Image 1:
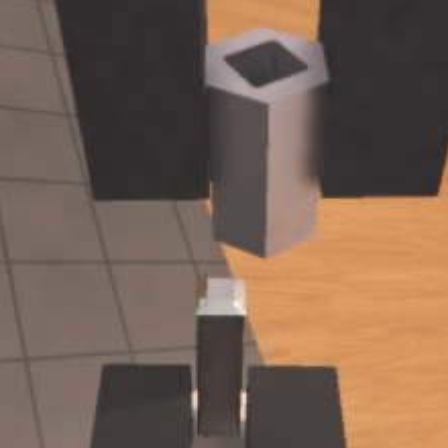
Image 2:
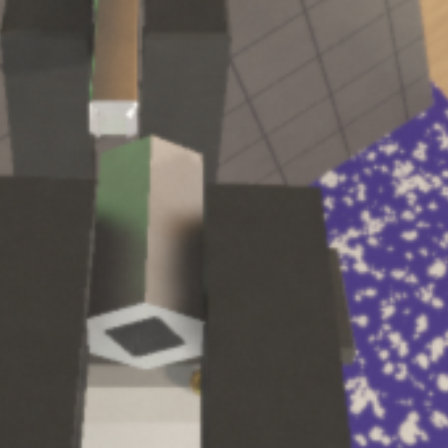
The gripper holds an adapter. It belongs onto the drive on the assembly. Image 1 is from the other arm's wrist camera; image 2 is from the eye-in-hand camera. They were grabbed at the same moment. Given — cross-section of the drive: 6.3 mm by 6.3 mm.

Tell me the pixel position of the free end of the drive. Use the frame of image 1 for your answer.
(220, 288)
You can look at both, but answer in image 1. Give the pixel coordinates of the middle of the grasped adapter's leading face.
(262, 219)
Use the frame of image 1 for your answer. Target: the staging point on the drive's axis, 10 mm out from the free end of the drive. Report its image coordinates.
(221, 231)
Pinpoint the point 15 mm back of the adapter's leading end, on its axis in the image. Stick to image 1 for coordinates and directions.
(264, 119)
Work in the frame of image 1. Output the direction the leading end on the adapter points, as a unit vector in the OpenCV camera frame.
[0.02, 0.71, 0.70]
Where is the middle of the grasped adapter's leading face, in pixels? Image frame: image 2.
(151, 170)
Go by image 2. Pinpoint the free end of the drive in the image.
(113, 126)
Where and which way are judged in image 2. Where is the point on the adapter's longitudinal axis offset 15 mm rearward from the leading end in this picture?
(147, 277)
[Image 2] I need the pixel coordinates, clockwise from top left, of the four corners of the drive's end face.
(93, 112), (132, 113), (132, 139), (93, 138)
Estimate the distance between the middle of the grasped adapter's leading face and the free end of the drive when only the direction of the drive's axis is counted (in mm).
10
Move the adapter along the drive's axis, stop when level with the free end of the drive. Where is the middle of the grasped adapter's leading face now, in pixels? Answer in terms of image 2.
(151, 112)
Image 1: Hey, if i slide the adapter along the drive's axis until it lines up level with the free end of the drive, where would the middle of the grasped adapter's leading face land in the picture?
(259, 273)
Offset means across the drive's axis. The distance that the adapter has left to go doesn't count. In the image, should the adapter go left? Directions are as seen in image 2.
Yes
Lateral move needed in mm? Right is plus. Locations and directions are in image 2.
-5 mm
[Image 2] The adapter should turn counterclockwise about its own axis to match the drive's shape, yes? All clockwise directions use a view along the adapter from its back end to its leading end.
No
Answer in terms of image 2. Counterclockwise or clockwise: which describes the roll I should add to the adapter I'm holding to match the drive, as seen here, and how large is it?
Clockwise, 31°.
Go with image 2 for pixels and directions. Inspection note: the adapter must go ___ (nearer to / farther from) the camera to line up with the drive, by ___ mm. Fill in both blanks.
Farther from, 3 mm
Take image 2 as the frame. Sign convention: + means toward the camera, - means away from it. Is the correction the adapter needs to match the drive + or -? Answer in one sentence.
The correction is -.
